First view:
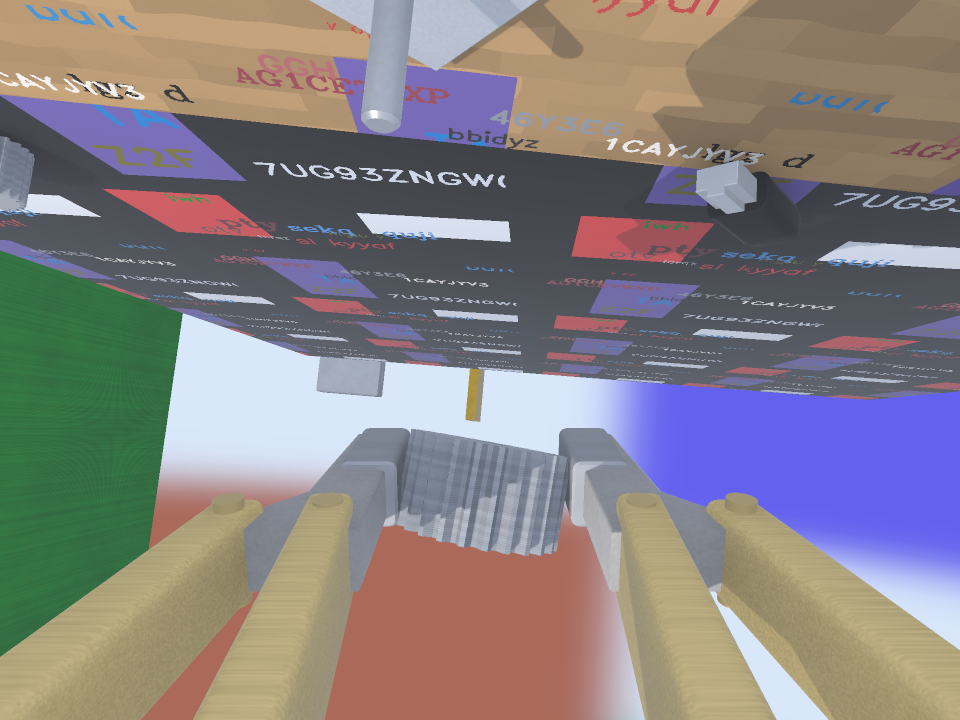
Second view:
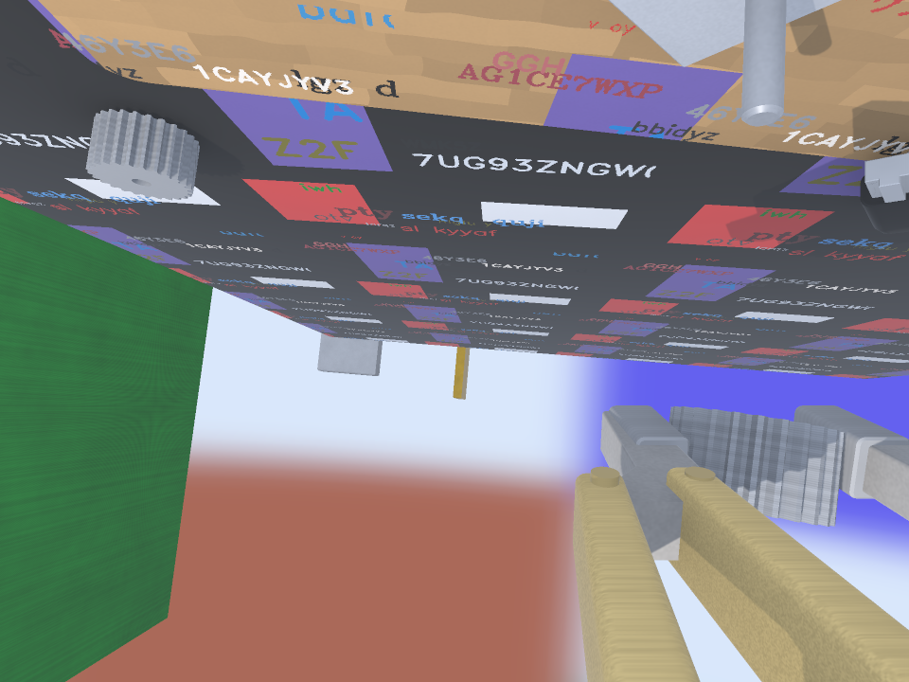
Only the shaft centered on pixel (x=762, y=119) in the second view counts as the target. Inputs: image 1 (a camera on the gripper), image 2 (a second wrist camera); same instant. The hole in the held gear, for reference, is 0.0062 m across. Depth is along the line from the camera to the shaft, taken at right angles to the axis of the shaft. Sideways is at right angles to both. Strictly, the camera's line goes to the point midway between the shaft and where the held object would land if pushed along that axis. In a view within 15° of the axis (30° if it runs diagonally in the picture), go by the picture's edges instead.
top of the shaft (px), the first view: [380, 125]
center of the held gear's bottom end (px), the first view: [491, 443]
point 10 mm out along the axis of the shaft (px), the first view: [372, 191]
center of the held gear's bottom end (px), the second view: [752, 419]
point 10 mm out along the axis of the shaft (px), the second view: [760, 181]
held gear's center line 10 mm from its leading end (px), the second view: [746, 466]
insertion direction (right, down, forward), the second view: [0.09, -0.99, 0.11]
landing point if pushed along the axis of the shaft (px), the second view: [758, 217]
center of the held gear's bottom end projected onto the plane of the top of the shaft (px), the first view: [509, 229]

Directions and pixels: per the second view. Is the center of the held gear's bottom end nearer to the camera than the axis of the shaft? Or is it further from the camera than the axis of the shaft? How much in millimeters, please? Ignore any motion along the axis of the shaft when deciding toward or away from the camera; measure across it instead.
further, 44.6 mm

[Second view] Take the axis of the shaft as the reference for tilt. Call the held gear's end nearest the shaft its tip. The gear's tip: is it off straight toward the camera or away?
Away, by 3°.

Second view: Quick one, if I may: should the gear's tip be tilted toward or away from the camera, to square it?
Toward

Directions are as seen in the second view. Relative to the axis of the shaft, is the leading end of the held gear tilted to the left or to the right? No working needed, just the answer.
right

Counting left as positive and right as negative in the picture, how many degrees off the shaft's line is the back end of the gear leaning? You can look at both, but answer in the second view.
5°
